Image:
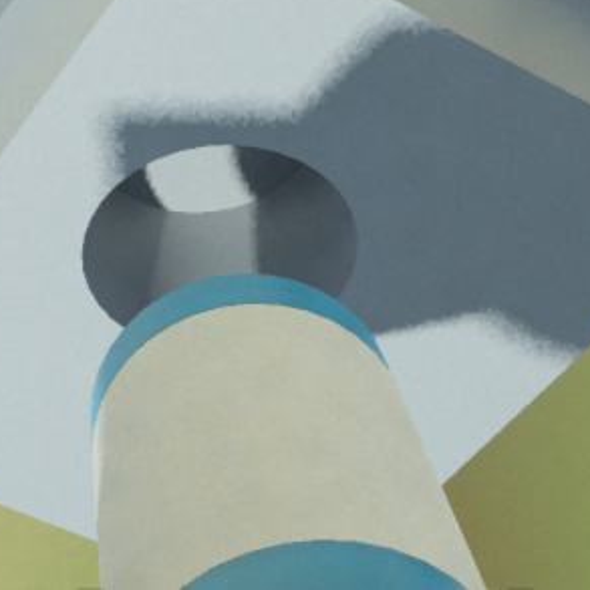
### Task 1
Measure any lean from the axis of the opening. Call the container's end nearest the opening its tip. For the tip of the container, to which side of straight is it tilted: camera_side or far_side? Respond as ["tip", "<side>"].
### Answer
["tip", "far_side"]
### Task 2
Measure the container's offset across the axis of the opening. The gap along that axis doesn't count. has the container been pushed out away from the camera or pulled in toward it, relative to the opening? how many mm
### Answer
pulled in toward the camera, 5.9 mm
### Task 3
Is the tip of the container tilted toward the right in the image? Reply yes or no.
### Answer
no
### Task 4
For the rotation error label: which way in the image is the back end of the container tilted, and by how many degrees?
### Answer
Right, 2.9°
